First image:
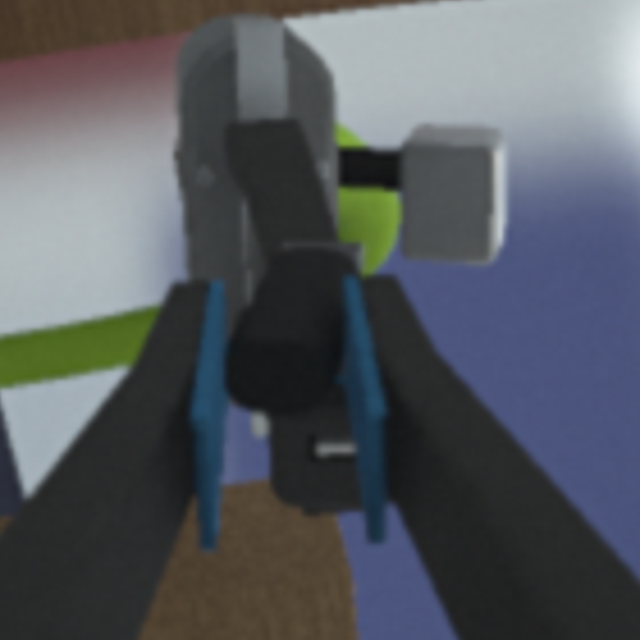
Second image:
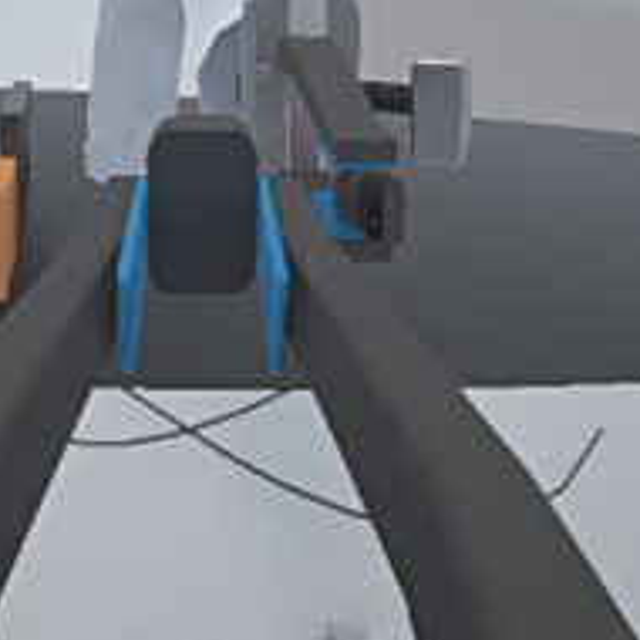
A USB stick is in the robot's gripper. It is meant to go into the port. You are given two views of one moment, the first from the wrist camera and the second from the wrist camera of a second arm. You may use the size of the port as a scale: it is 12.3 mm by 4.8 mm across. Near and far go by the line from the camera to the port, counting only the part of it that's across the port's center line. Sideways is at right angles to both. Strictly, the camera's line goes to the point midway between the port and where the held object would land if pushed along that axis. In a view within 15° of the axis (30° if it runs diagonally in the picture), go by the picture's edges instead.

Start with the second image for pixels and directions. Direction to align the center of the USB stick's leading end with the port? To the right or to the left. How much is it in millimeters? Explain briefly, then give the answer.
Leading end at (393, 213), port at (217, 197)
Gap along the axis ≈ 1.1 mm
Pushed straight in, it lands at (394, 214)
Its miss has a component of 153.6 px to the right
Scale that way ≈ 5.38 px/mm
Offset = 153.6 / 5.38 = 28.6 mm
=> left, 28.6 mm

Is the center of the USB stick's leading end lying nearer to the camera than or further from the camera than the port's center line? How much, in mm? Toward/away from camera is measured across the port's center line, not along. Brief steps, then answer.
The second image: leading end at (393, 213), port at (217, 197)
The first image: leading end at (323, 256), port at (345, 446)
Let g be the gap along the axis, d the offset away from the second image's camera, and s the offset to the right in the second image
s ≈ 28.5 mm
In the second image it looks -5.1 mm out along the axis: 0.24 g - 0.9 d + 0.36 s = -5.1
In the first image it looks -29.3 mm out along the axis: 0.45 g - 0.47 d - 0.76 s = -29.3
Solving: g = 1.2 mm, d = 17.4 mm
=> further, 17.4 mm

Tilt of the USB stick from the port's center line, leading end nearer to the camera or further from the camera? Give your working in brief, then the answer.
Leading end at (393, 213)
30 mm back along its center line: (364, 200)
If it were straight, that would be at (365, 178)
The difference has a component of 18.9 px further from the camera
At about 4.33 px/mm, that's 18.9 / 4.33 = 4.4 mm
Its tail end leans asin(4.4 / 30) = 8° that way, so its leading end points nearer to the camera
=> nearer

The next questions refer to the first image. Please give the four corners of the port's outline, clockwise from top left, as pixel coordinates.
(308, 434), (383, 432), (383, 458), (308, 461)

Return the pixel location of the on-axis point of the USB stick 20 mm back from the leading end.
(306, 299)

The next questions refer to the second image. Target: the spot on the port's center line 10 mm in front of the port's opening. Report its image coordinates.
(216, 185)

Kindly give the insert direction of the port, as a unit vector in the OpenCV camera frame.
[0.00, 0.28, -0.96]

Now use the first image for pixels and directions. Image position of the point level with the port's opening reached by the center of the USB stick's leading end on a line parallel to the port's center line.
(323, 253)
